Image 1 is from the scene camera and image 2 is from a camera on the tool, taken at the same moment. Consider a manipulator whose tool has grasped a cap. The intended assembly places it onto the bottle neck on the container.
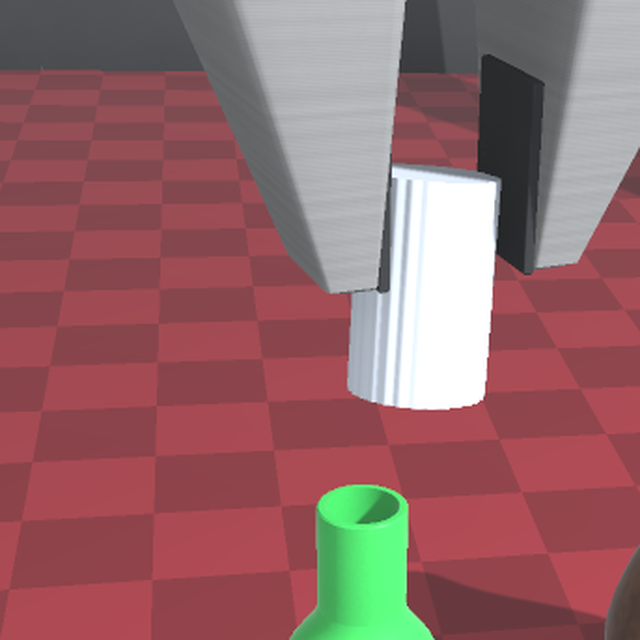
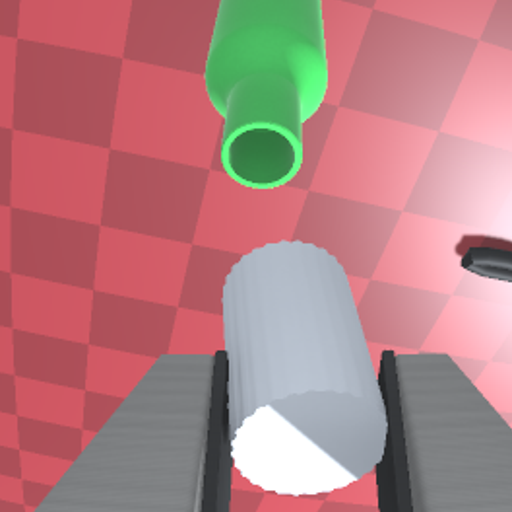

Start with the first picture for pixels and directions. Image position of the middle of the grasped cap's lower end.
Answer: (416, 390)
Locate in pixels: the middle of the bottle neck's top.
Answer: (362, 505)
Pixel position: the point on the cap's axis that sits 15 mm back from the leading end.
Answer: (423, 282)
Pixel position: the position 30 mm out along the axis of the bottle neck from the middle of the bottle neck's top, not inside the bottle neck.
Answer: (363, 315)
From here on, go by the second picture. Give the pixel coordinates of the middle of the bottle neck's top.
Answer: (261, 156)
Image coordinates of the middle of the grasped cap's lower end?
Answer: (285, 293)
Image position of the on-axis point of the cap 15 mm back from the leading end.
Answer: (297, 362)
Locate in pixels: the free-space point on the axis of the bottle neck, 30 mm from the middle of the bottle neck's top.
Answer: (254, 287)
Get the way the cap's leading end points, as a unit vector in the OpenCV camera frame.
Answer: [-0.11, -0.53, 0.84]
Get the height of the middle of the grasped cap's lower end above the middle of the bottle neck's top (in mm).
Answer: 22.0
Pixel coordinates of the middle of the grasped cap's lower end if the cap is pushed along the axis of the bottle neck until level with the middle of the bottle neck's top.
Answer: (286, 202)
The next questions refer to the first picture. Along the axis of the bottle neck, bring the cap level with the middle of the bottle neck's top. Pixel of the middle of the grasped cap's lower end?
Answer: (412, 529)
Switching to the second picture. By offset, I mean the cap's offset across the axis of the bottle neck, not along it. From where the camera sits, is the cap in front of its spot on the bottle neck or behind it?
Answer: behind
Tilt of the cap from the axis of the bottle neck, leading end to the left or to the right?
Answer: left
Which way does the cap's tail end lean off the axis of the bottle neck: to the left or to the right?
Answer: right
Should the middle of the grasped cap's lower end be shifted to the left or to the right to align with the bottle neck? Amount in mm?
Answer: 4.4 mm left
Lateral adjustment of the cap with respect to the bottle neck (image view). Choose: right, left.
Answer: Left
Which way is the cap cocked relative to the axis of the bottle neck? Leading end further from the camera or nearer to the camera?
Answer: further
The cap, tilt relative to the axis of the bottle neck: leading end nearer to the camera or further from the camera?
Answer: further
